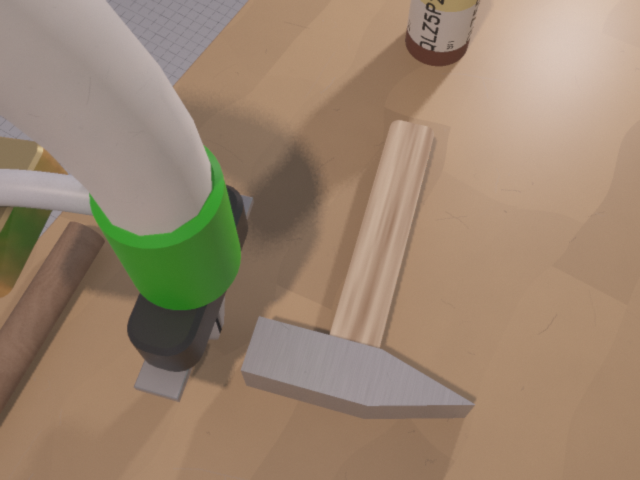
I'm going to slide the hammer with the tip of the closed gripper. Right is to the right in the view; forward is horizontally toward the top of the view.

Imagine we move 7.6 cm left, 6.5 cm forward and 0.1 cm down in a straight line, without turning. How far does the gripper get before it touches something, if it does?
About 8.5 cm
